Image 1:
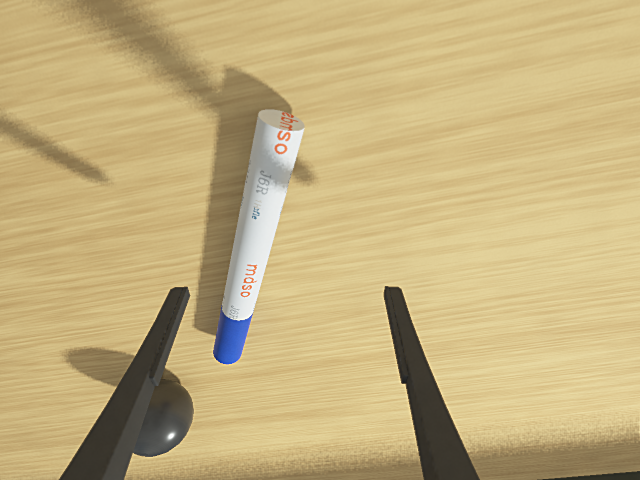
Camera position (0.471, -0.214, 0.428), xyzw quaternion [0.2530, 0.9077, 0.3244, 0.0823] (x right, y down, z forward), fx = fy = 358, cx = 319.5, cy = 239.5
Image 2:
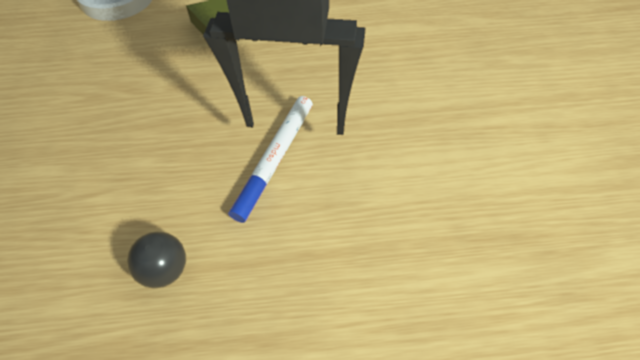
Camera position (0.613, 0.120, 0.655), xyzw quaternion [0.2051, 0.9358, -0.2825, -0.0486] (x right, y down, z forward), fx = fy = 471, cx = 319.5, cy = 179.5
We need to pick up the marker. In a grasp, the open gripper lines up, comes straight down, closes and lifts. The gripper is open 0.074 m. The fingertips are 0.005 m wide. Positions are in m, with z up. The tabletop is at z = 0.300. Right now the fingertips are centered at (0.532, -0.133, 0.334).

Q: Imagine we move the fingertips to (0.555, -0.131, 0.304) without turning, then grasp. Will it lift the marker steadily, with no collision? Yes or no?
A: Yes

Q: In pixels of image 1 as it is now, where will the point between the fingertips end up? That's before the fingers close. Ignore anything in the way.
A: (253, 263)

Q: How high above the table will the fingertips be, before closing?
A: 0.004 m
